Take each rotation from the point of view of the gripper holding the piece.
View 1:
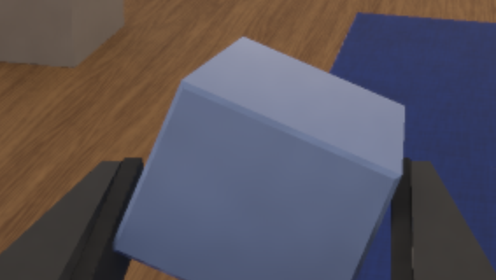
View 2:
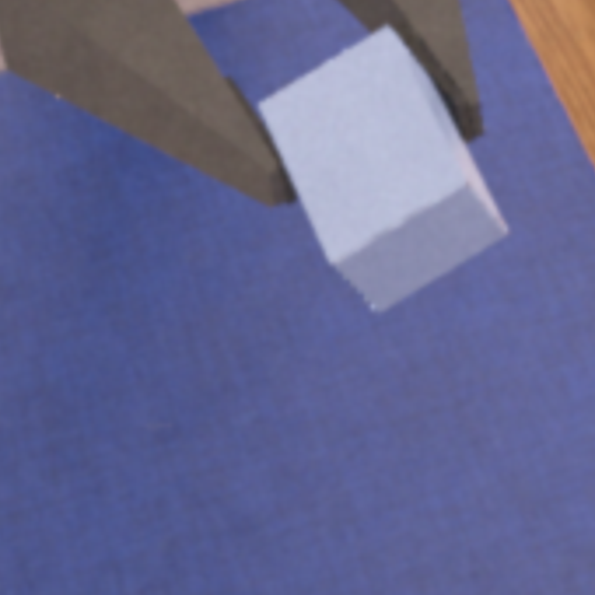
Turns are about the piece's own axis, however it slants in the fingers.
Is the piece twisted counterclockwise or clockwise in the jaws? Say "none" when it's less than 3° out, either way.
Clockwise

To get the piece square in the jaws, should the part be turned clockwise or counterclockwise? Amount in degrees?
23° counterclockwise
